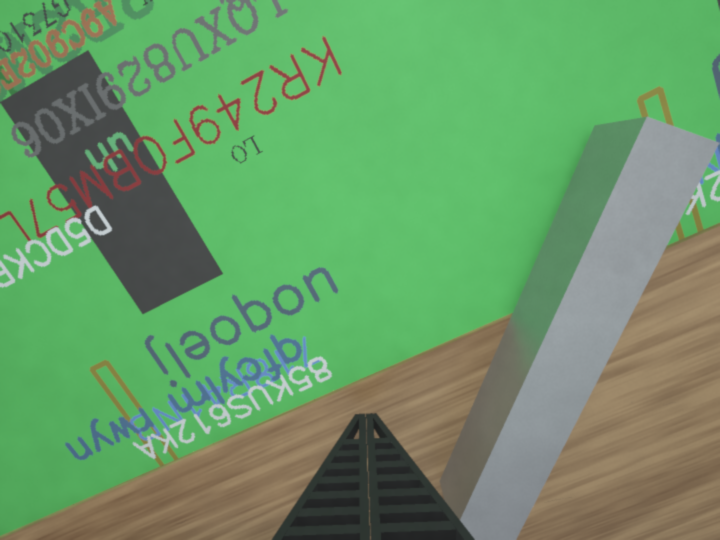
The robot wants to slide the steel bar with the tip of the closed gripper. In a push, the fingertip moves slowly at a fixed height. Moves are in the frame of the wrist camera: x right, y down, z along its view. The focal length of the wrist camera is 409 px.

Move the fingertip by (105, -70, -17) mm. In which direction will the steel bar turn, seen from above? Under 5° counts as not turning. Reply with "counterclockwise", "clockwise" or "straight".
clockwise

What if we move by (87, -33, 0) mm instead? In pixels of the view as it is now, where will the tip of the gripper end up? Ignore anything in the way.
(560, 344)

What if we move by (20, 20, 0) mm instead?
(410, 461)
